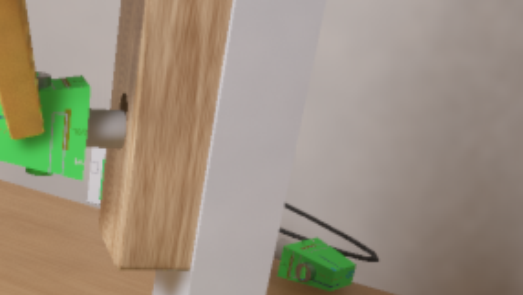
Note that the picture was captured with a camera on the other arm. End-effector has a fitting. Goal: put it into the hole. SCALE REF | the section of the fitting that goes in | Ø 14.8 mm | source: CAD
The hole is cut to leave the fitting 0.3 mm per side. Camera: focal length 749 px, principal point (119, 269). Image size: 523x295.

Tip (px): (122, 129)
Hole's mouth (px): (123, 112)
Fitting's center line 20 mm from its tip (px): (71, 127)
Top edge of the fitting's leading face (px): (123, 111)
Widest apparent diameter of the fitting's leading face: 36 px
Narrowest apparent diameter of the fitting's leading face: 8 px
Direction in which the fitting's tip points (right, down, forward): [0.98, 0.01, 0.22]
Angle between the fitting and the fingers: 74°
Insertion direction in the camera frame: [0.98, 0.01, 0.22]
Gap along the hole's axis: 0.2 mm
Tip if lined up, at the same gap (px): (122, 112)
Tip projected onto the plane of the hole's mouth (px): (122, 129)
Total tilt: 0°
